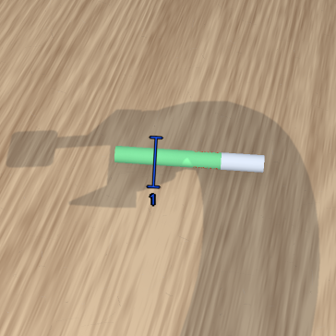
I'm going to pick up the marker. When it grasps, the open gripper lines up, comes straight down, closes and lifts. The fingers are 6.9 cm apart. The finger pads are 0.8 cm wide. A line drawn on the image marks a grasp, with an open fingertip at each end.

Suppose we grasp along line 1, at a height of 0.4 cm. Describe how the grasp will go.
It's held firmly, and lifts cleanly.
